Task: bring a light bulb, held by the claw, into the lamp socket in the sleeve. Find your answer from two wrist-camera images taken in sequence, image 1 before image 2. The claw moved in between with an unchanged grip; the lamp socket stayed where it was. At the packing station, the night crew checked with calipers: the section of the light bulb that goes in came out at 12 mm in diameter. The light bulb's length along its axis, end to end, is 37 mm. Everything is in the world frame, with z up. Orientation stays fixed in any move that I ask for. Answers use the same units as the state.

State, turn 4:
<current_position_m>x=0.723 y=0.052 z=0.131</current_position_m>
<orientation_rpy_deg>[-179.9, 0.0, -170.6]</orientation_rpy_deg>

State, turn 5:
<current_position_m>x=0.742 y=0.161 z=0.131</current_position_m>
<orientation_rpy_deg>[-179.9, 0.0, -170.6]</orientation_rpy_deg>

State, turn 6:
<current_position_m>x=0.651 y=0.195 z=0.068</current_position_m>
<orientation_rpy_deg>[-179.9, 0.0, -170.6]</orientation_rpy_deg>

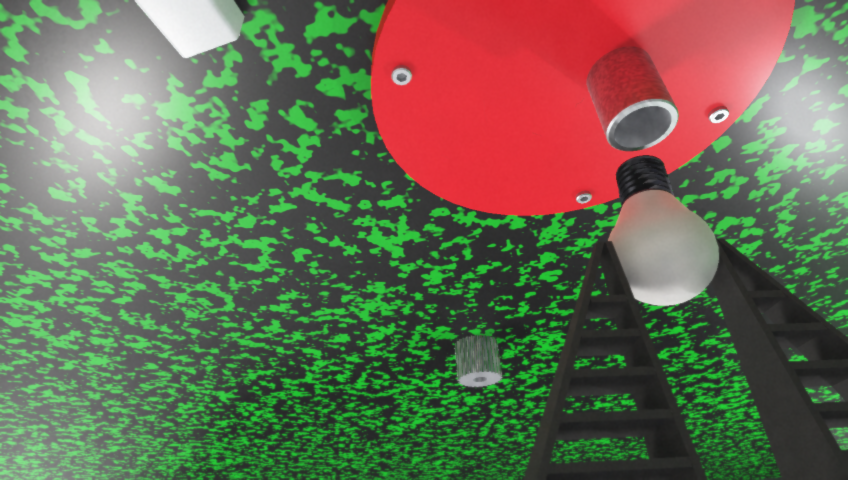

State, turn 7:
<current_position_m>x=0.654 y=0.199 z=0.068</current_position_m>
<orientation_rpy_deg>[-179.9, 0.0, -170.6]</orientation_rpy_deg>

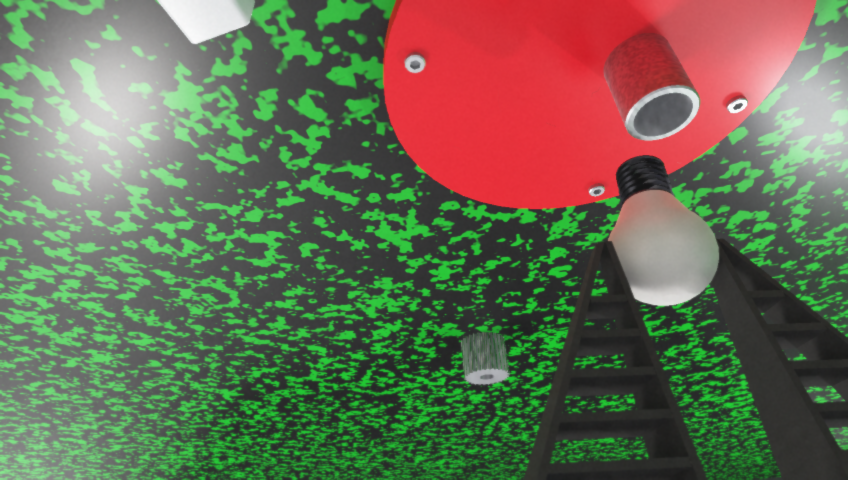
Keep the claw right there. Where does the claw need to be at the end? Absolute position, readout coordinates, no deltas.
x=0.654 y=0.199 z=0.068
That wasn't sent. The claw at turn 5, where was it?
x=0.742 y=0.161 z=0.131
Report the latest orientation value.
[-179.9, 0.0, -170.6]
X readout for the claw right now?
0.654 m
